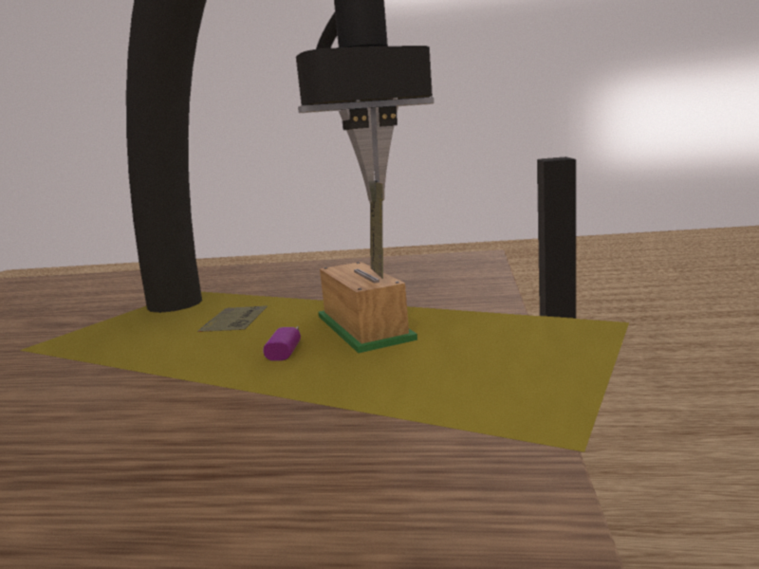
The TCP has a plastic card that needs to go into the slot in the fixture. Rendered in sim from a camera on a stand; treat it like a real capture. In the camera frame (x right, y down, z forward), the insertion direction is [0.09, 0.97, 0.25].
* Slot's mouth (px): (365, 274)
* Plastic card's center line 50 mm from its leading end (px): (376, 221)
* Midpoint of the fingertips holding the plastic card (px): (376, 201)
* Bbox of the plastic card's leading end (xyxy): [370, 268, 382, 278]
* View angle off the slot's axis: 76.8°
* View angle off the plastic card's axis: 79.0°
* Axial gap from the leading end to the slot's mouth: 4 mm
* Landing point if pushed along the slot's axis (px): (376, 277)
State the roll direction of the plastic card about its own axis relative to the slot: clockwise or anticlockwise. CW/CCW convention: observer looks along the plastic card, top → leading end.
Clockwise
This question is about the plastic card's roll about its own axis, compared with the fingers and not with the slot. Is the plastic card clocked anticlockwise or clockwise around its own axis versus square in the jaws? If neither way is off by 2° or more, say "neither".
Clockwise
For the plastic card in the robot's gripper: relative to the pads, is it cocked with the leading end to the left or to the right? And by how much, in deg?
Left, 5.1°
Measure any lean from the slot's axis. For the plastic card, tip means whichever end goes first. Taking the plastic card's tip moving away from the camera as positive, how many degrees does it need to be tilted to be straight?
2.1°
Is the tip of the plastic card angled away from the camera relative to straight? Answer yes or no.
no
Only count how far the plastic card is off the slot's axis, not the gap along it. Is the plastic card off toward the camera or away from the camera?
toward the camera
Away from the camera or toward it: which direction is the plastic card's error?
Toward the camera.
